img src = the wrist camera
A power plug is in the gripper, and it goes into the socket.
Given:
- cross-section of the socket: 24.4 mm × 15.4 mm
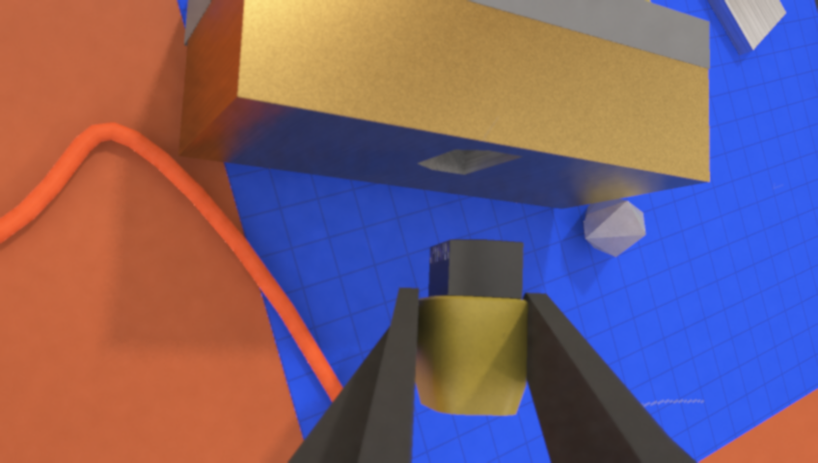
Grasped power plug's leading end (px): (471, 244)
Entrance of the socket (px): (464, 161)
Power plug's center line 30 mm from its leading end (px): (467, 382)
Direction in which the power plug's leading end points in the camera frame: [0.04, -0.99, 0.12]
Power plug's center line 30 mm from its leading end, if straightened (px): (467, 382)
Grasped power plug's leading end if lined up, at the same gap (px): (461, 246)
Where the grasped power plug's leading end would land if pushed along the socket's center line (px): (474, 158)

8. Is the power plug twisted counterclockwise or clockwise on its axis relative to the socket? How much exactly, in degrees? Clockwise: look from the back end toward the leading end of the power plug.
Counterclockwise, 15°

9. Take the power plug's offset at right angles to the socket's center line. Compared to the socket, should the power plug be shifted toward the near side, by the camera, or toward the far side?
Toward the far side, 3 mm.

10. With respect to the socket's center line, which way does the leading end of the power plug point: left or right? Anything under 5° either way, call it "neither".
neither

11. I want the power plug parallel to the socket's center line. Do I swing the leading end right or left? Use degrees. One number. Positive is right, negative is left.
0
